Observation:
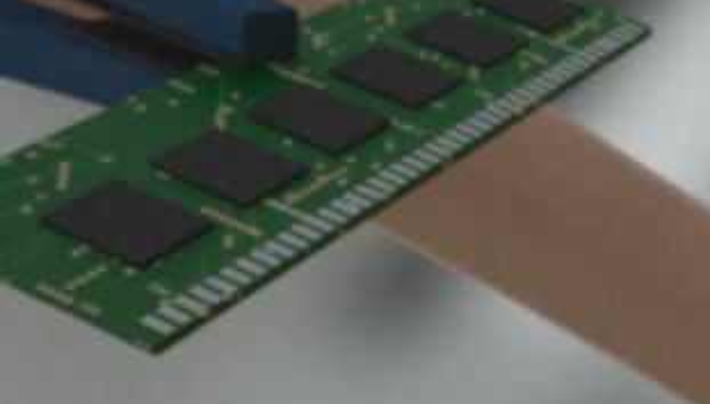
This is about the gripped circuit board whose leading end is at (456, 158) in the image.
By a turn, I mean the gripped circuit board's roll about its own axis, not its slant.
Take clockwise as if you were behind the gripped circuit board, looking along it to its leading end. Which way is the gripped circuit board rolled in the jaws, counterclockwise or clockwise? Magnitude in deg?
16° clockwise
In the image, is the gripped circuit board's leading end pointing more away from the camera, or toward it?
toward
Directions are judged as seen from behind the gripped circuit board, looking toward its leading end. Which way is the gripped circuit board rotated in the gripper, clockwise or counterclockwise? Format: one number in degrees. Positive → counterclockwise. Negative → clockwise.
-16
